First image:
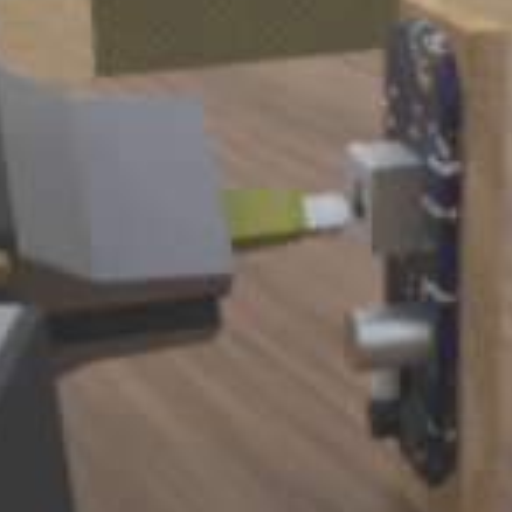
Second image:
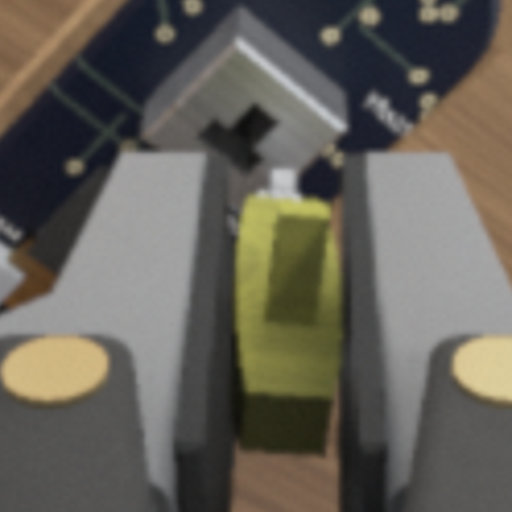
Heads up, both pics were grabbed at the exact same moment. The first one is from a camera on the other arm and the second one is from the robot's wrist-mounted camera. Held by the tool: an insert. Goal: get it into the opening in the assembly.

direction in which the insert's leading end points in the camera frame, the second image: [-0.02, -0.47, 0.88]
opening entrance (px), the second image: x=243, y=135

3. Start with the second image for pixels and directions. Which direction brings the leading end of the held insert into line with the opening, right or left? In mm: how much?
2.7 mm left

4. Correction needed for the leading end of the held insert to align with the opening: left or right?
left
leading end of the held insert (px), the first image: x=346, y=212
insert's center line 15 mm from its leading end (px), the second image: x=283, y=302
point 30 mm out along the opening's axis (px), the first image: x=106, y=221

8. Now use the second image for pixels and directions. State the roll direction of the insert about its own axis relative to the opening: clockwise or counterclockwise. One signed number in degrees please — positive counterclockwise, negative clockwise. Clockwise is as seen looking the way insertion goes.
36.0

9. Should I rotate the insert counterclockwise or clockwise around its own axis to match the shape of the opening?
clockwise
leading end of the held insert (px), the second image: x=279, y=185
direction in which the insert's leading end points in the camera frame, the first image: [0.93, -0.11, 0.35]

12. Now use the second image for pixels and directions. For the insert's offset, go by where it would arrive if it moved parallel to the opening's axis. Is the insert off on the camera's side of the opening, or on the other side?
the other side
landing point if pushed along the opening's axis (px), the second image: x=279, y=168
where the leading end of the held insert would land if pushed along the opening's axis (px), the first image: x=368, y=210
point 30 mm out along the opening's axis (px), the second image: x=232, y=382
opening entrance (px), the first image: x=359, y=199
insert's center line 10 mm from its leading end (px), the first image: x=263, y=220

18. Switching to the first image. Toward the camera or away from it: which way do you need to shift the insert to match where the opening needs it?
Away
